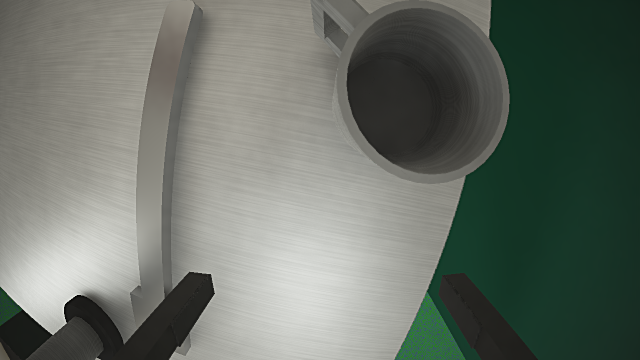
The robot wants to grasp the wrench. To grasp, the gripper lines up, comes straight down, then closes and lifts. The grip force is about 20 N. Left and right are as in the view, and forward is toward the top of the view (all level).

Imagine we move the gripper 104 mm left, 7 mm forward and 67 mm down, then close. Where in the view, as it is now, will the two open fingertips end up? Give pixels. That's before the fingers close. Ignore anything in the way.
(131, 217) and (253, 224)

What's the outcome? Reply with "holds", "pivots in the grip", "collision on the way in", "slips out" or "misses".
holds
